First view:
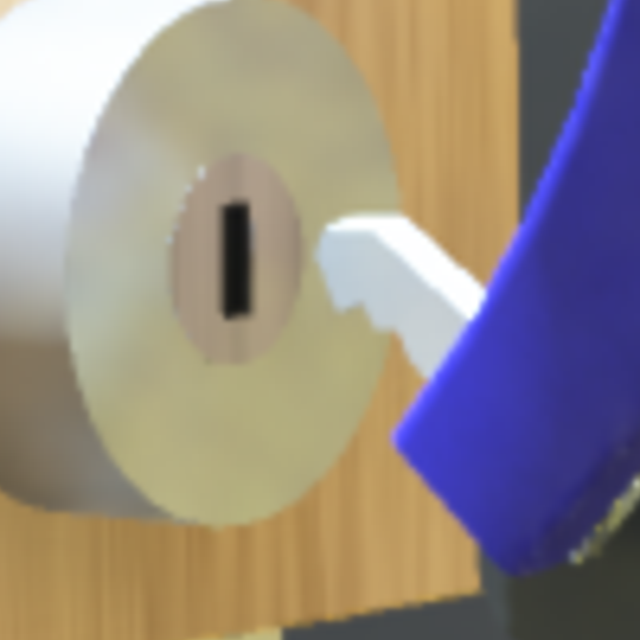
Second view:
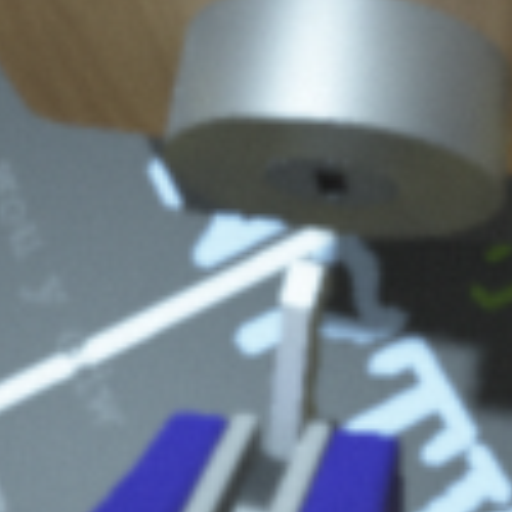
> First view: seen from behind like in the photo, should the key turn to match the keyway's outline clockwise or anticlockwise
clockwise

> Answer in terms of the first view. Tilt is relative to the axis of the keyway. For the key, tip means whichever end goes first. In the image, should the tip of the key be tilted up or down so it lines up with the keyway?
down

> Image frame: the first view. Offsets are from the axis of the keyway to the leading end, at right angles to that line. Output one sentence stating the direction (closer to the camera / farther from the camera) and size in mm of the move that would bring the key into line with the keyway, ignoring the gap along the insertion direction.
Move it 1.0 mm farther from the camera.

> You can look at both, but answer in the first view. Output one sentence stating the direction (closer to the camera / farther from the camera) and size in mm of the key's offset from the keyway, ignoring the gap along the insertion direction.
The key is 1.0 mm closer to the camera.

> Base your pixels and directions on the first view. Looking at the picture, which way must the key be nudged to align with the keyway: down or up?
Down
